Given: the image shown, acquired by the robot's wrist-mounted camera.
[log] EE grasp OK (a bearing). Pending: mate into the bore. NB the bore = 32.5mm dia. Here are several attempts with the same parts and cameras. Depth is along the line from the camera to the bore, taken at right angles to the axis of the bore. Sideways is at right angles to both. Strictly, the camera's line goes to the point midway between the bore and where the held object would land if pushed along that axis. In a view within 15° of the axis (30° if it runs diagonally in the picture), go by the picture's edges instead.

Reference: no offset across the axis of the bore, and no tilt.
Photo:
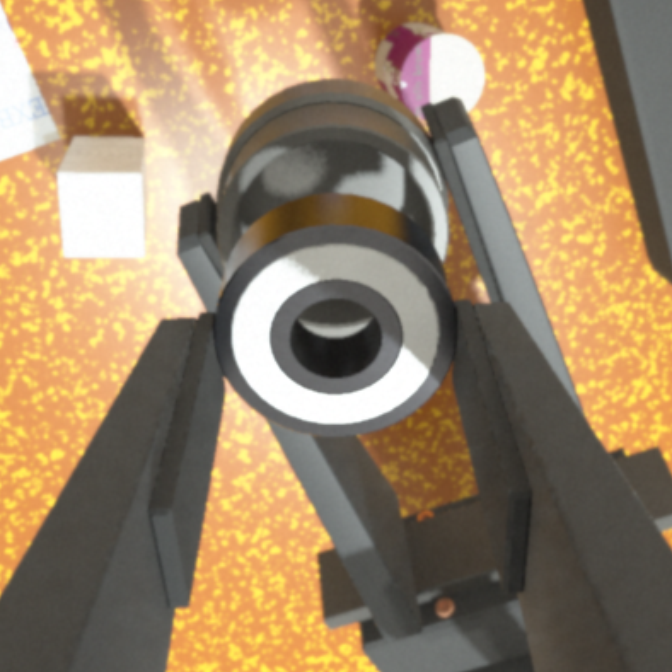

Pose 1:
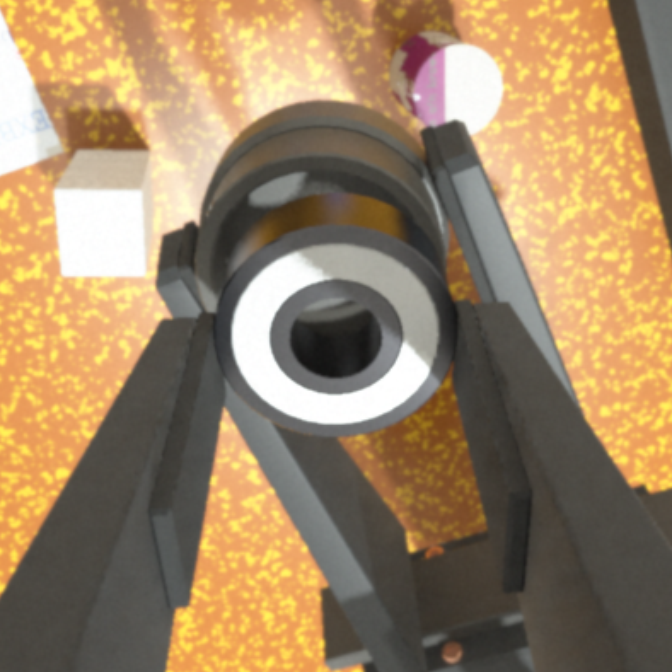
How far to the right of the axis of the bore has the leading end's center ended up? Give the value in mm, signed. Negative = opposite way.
+2.3
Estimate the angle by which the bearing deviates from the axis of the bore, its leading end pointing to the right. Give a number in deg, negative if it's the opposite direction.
-2
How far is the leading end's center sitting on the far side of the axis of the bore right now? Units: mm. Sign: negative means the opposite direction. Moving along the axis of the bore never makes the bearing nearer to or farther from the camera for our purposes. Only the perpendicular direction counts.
-0.4
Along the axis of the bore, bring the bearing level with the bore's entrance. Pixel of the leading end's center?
(336, 274)

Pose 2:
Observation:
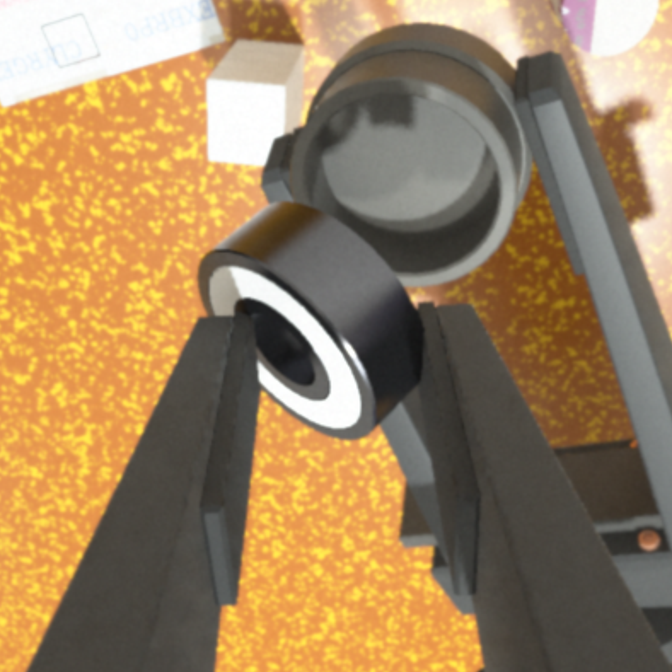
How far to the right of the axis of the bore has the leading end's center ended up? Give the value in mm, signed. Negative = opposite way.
-2.2
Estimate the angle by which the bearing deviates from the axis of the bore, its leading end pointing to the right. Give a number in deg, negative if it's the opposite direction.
+21
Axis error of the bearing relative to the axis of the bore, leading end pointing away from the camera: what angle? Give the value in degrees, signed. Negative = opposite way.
-22
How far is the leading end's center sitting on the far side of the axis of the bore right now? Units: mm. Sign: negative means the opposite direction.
+2.1
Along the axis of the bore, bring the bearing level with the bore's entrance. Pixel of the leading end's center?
(383, 195)

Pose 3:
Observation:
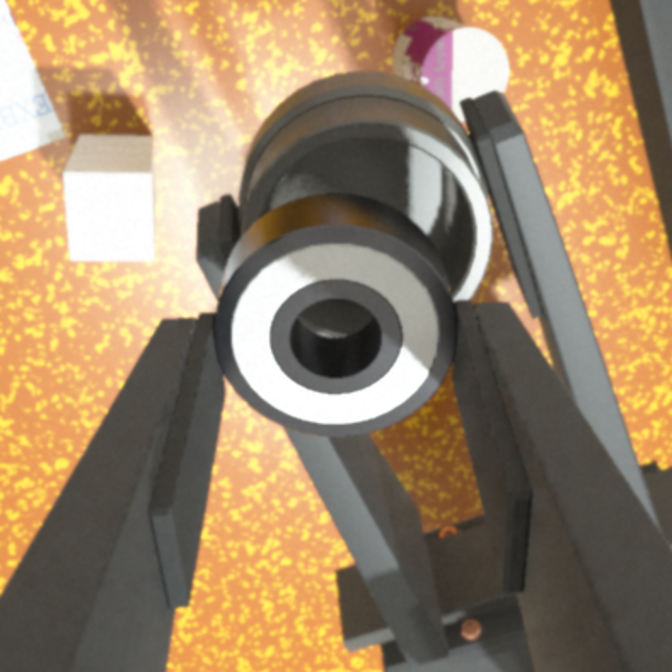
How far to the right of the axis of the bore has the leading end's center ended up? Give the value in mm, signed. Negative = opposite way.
-5.2
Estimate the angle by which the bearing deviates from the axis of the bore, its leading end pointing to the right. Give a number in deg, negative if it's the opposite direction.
0
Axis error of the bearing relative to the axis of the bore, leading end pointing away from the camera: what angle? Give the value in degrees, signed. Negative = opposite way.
0
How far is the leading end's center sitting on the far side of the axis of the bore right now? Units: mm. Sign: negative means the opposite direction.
+3.4
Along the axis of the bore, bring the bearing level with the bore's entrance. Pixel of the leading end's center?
(334, 267)

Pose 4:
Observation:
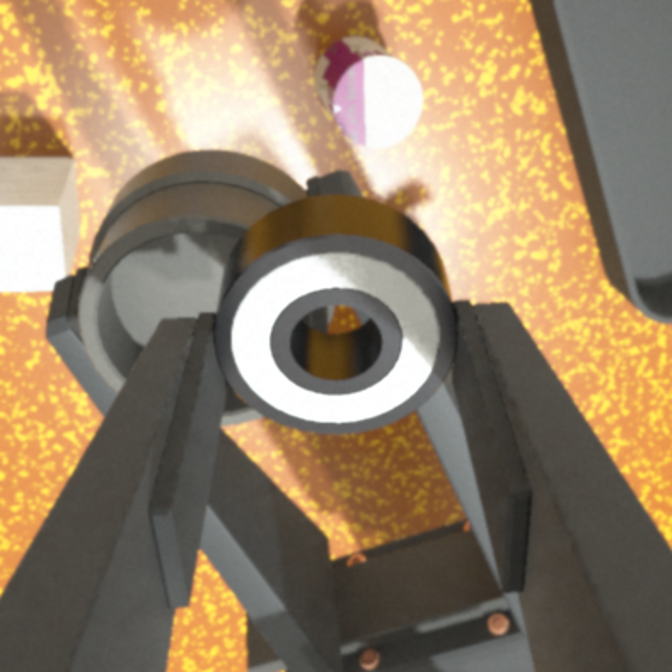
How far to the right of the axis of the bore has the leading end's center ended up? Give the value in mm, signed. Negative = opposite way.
+18.6
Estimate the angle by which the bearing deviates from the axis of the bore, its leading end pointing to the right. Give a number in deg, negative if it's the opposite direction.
0
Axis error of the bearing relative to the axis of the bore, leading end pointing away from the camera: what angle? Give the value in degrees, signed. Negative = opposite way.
-3
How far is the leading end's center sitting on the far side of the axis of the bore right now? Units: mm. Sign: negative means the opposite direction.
-11.7
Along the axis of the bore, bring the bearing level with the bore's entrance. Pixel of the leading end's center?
(334, 276)

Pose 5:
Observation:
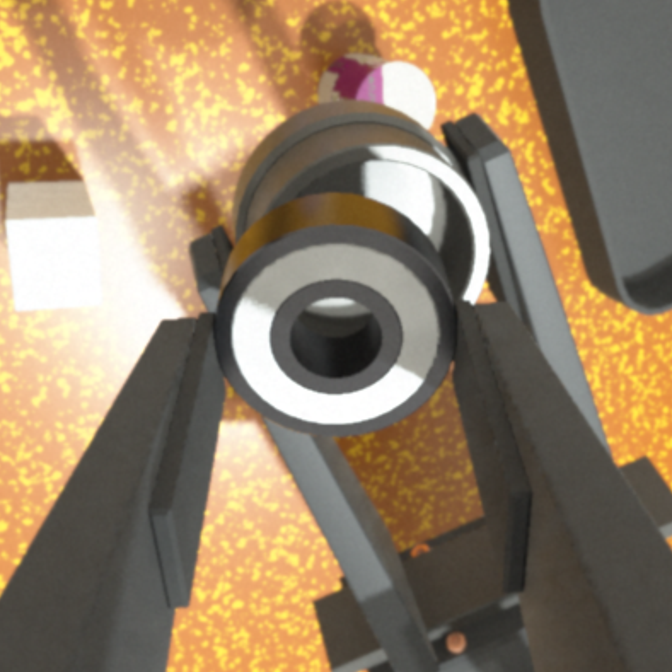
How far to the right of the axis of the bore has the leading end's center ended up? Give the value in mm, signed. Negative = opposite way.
-7.4
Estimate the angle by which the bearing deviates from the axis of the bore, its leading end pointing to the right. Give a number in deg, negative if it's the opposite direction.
+9
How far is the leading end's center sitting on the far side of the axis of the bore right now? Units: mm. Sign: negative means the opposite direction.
-3.2
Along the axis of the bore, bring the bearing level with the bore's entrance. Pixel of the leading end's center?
(322, 267)
